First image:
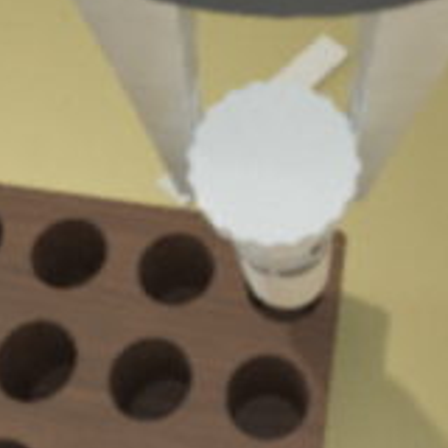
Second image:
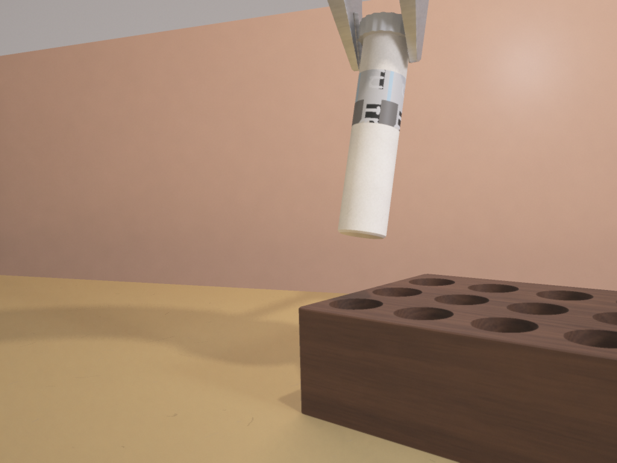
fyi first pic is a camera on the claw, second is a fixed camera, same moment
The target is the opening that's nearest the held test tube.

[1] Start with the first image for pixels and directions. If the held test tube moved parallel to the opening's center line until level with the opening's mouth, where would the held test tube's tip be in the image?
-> x=285, y=306
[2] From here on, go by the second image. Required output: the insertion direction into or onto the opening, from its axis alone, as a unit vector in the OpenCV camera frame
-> [0.03, 1.00, 0.08]
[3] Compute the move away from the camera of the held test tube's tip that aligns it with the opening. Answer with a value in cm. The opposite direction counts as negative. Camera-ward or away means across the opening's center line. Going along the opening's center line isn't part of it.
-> -0.67
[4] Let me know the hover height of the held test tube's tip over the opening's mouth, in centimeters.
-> 3.17 cm
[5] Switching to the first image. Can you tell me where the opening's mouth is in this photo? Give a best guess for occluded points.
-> x=284, y=284
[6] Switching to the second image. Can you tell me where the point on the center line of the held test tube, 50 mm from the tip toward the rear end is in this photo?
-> x=374, y=134
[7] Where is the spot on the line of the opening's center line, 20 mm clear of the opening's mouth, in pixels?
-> x=355, y=261
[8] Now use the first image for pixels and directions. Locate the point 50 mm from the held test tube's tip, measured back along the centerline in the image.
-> x=282, y=229
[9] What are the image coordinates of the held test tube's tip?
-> x=287, y=266
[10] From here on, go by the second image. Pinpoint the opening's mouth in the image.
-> x=355, y=303
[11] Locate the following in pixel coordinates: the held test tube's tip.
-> x=361, y=235
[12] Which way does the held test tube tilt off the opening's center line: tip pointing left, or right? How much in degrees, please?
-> Left, 9°
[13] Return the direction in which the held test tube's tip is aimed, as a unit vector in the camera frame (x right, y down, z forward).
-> [-0.14, 0.99, -0.10]
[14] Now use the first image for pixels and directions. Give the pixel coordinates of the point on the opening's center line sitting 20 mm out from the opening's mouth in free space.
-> x=286, y=259
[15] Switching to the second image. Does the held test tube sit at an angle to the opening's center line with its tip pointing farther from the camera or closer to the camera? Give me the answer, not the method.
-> Closer
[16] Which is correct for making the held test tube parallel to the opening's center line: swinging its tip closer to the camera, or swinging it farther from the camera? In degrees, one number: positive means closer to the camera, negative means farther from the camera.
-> -11
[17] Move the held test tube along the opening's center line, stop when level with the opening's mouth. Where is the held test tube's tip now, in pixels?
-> x=362, y=300
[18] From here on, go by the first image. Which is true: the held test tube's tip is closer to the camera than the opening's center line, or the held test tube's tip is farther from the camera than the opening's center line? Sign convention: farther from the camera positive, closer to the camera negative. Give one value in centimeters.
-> -0.75
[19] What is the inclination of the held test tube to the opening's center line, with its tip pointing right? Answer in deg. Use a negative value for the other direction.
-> 2
